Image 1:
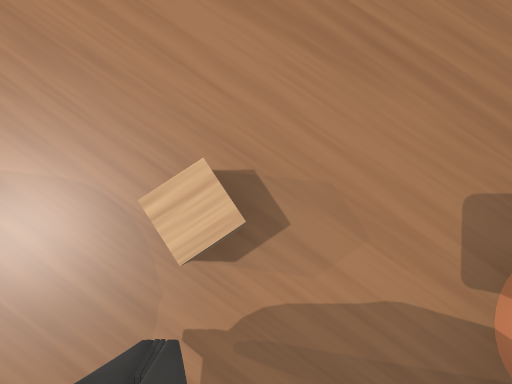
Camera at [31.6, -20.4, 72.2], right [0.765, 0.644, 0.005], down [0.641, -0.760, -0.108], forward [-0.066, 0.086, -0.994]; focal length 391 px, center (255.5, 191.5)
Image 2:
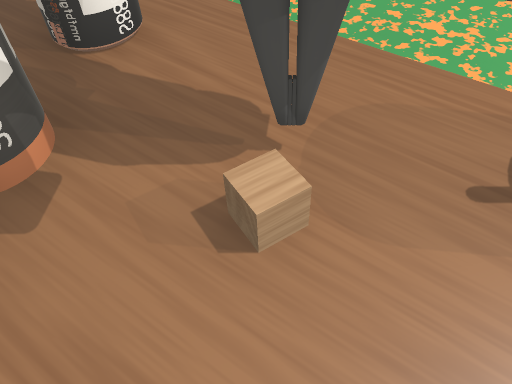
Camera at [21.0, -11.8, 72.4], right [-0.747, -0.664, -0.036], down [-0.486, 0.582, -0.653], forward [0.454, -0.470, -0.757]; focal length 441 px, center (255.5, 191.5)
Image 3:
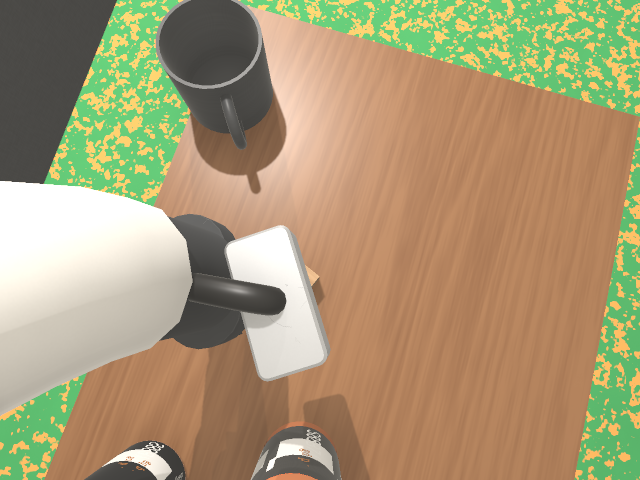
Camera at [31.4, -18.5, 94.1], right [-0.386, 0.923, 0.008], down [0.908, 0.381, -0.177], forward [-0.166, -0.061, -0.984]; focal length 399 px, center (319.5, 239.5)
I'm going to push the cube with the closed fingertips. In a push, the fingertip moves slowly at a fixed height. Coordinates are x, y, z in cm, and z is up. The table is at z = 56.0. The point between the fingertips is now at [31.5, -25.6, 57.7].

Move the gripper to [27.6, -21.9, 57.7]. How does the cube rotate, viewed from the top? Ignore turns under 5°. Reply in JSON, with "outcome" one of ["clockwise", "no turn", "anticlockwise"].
{"outcome": "clockwise"}

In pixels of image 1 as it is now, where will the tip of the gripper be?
[146, 196]
